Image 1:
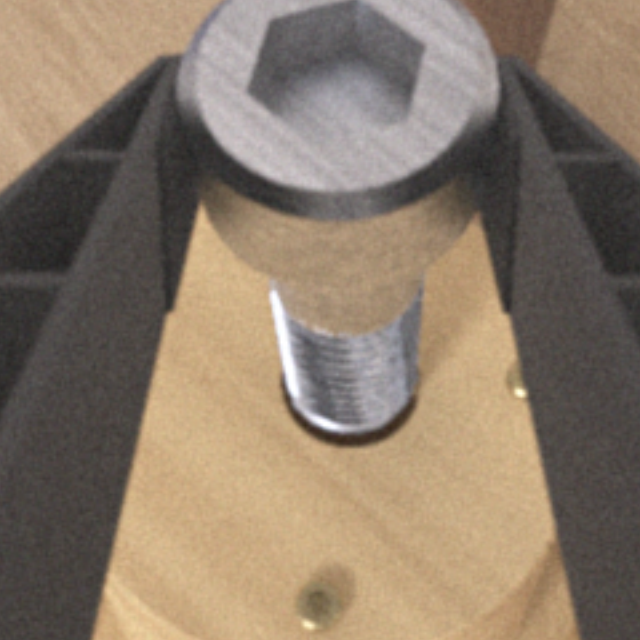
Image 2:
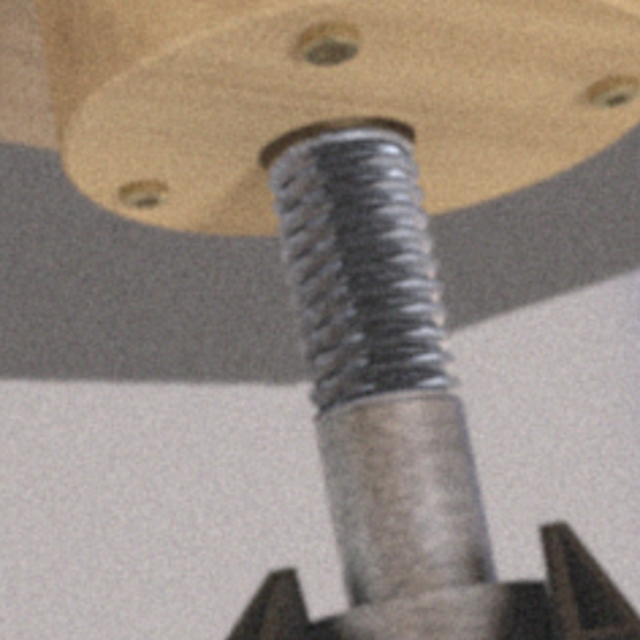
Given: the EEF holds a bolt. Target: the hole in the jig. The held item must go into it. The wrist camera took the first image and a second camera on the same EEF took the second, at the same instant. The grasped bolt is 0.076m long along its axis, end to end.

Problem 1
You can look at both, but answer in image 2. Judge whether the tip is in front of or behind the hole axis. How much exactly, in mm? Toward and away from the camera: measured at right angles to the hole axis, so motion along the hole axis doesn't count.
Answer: Behind, 1.4 mm
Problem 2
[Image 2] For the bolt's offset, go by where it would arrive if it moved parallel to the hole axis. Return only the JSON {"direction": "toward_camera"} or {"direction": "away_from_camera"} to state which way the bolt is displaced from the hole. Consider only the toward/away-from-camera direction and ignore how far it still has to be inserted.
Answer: {"direction": "away_from_camera"}
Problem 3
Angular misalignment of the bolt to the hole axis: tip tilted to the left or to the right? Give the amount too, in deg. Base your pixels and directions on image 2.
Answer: Left, 1 degree
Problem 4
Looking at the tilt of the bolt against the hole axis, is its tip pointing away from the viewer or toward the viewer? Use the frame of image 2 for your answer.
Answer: Away
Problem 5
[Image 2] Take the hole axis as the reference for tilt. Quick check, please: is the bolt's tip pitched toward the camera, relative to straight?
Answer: No
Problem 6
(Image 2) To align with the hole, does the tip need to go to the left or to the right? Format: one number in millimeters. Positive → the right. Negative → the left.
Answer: -0.2
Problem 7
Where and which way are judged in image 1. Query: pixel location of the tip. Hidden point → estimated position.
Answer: (350, 369)
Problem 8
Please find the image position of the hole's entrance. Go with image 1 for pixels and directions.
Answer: (350, 381)
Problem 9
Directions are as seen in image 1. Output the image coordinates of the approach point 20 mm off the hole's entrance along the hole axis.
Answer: (352, 313)
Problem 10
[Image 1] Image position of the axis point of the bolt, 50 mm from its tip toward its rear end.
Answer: (342, 203)
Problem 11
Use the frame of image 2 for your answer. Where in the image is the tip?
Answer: (340, 160)
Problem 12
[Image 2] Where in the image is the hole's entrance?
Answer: (337, 149)
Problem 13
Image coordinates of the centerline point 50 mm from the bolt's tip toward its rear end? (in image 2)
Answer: (410, 532)
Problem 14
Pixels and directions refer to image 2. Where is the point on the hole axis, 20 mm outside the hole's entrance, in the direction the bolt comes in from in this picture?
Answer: (363, 301)
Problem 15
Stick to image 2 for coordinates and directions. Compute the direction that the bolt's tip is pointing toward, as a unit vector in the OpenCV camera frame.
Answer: [-0.18, -0.98, 0.09]
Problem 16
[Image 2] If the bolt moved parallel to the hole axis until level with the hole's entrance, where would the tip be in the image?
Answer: (339, 152)
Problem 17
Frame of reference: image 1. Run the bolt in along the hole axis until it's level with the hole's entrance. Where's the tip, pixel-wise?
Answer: (350, 373)
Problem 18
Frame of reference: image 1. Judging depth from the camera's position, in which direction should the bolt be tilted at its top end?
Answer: Away from the camera's position
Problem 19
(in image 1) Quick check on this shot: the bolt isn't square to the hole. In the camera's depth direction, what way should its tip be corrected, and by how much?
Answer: Toward the camera, 5°
